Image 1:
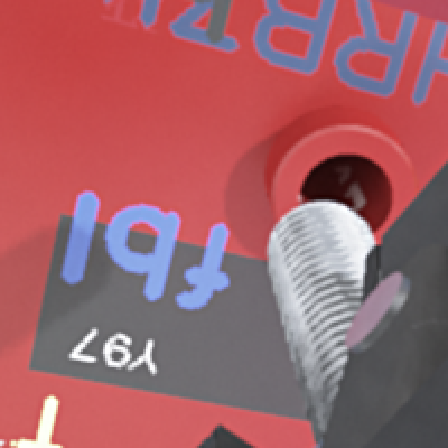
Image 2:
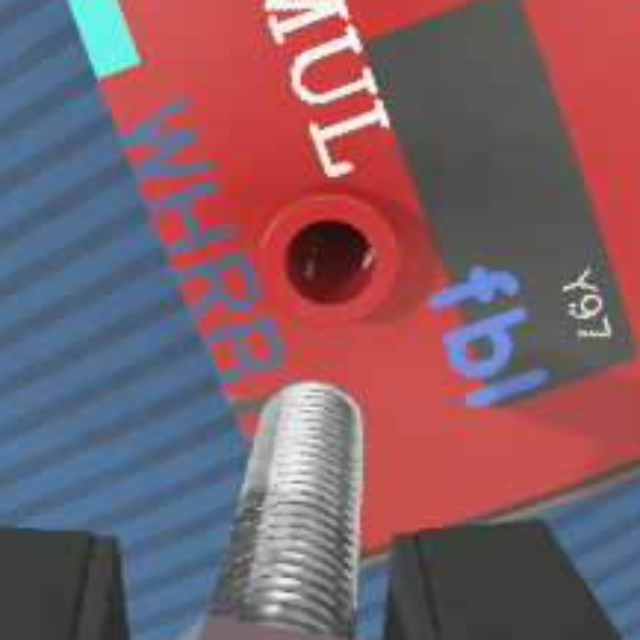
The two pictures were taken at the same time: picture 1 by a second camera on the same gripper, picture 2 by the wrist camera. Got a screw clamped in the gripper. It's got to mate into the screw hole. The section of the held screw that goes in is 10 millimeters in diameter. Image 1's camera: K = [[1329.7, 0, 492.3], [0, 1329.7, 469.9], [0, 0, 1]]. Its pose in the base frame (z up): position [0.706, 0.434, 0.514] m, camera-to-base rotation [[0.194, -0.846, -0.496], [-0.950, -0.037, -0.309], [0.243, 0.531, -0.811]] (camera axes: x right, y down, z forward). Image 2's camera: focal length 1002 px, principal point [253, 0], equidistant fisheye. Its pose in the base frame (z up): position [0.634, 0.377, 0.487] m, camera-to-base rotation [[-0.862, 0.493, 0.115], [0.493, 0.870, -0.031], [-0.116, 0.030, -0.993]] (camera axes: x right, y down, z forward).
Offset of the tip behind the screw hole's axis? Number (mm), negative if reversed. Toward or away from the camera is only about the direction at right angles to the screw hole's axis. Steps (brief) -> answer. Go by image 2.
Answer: Image 2: tip at [312, 425], screw hole at [329, 263]
Image 1: tip at [320, 250], screw hole at [346, 199]
Let g be the gap along the axis, d the offset away from image 2's camera, and s the offset to the right in image 2
s ≈ 0.7 mm
In image 2 it looks 15.8 mm out along the axis: 0.29 g + 0.96 d - 0.01 s = 15.8
In image 1 it looks 3.3 mm out along the axis: 0.39 g - 0.84 d + 0.37 s = 3.3
Solving: g = 26.2 mm, d = 8.5 mm
Final answer: 8.5
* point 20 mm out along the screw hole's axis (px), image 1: [377, 272]
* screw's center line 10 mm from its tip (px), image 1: [336, 296]
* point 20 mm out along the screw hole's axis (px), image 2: [320, 320]
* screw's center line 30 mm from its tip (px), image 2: [283, 609]
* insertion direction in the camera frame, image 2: [0.12, -0.03, 0.99]
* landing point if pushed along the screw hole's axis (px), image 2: [325, 330]
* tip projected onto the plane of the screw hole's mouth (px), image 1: [286, 153]
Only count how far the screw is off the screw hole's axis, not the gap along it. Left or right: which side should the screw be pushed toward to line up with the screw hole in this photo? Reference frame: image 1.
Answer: right
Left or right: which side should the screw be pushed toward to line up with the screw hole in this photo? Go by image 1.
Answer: right
